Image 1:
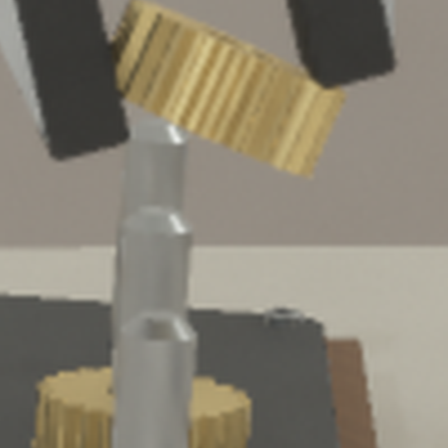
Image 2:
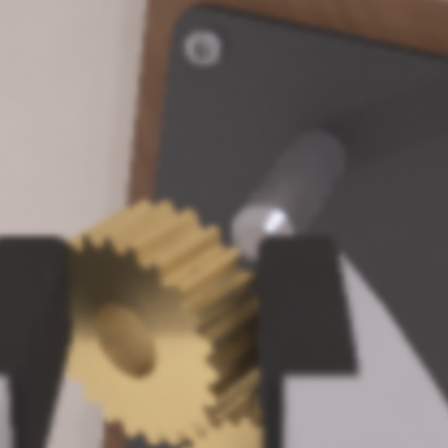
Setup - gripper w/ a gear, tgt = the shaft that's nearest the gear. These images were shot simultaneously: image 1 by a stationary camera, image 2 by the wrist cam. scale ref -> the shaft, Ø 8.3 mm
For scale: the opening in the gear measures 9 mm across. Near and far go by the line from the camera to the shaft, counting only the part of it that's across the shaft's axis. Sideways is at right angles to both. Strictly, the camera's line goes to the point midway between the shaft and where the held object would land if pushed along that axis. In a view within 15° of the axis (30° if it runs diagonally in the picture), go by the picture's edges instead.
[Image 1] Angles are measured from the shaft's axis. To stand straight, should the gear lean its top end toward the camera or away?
toward

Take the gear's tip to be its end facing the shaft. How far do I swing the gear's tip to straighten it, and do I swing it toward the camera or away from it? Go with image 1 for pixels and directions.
7°, away from the camera

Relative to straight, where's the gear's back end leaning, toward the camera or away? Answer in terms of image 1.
It's leaning away from the camera.

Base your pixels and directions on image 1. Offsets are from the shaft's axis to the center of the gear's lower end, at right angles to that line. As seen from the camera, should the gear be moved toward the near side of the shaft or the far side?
far

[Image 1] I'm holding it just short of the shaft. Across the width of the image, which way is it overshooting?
To the right.

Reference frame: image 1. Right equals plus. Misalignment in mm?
2.8 mm

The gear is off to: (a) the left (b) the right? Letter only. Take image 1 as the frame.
b

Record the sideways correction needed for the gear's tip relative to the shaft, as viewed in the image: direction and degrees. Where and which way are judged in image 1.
Right, 19°

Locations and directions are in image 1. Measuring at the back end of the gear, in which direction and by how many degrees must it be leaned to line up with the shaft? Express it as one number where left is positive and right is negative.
+19°

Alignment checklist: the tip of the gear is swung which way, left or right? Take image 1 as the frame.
left
